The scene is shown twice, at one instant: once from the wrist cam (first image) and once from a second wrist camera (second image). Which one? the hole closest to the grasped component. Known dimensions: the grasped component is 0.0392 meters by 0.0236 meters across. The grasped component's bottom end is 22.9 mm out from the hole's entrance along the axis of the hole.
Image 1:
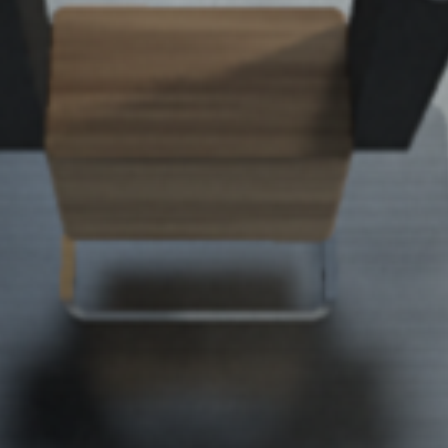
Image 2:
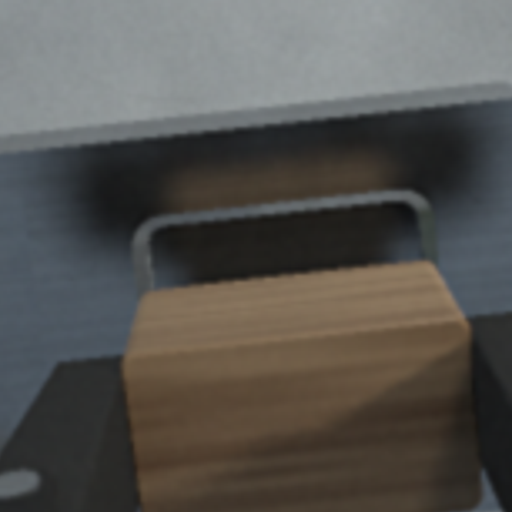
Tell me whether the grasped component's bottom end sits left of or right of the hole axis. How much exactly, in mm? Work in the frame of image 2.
0.1 mm left
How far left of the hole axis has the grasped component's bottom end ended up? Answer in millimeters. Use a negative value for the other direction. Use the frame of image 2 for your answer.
0.1
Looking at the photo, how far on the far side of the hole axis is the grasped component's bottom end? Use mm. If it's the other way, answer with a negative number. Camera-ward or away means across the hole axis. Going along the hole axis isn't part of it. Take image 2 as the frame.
1.0
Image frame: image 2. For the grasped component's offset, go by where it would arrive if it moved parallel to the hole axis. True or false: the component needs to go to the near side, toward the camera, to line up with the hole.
True
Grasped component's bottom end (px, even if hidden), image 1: (198, 170)
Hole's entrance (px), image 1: (199, 235)
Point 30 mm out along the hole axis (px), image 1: (199, 138)
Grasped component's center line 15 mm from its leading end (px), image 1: (198, 113)
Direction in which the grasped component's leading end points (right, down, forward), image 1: [-0.01, 0.36, 0.93]
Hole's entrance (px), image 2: (290, 299)
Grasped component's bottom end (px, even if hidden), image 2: (296, 360)
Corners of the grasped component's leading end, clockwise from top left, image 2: (140, 294), (433, 261), (447, 425), (161, 457)
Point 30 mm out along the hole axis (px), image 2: (298, 373)
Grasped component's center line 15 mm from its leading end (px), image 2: (301, 407)
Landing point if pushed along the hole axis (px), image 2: (290, 305)
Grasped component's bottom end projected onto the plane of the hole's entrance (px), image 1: (198, 241)
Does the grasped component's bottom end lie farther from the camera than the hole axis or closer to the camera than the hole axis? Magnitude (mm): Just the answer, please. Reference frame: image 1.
1.0 mm closer
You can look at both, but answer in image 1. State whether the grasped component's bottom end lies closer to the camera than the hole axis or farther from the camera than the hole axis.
Closer
